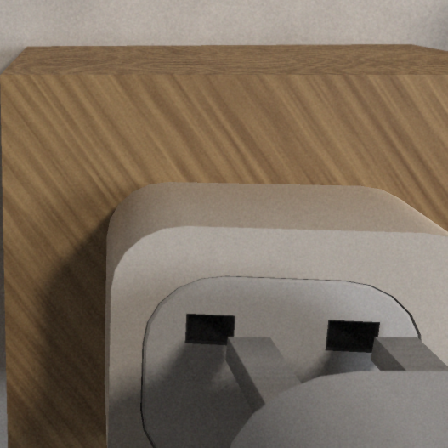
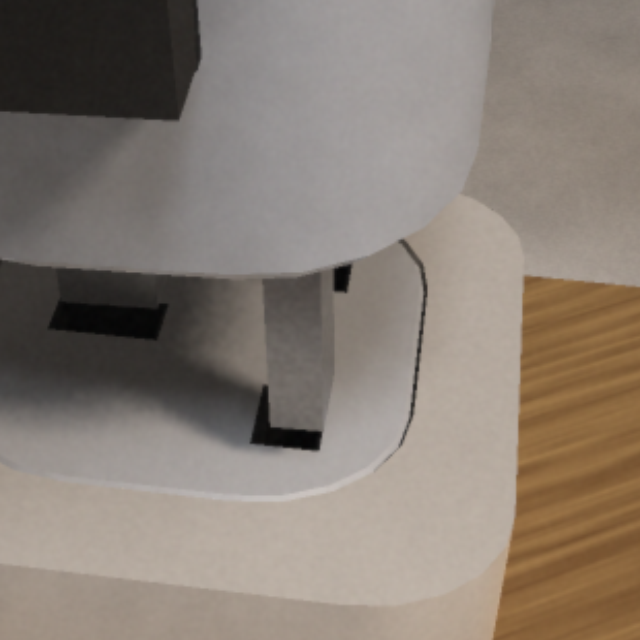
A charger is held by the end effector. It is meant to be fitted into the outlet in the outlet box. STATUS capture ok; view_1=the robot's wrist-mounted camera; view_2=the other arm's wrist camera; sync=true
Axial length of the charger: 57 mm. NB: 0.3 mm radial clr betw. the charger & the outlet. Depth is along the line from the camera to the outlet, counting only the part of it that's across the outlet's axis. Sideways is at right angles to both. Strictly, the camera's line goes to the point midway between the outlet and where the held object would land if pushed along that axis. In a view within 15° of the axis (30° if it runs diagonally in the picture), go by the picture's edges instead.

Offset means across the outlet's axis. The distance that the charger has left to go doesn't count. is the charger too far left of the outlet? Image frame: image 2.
no
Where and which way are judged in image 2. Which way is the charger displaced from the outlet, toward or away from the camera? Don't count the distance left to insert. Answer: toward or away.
toward
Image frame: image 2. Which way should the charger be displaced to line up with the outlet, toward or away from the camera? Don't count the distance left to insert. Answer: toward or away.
away
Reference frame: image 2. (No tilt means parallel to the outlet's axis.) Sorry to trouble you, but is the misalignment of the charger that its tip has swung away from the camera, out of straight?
Yes
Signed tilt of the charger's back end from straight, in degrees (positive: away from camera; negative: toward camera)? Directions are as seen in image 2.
-6°
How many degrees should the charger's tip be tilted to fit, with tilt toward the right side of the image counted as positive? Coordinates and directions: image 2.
-4°
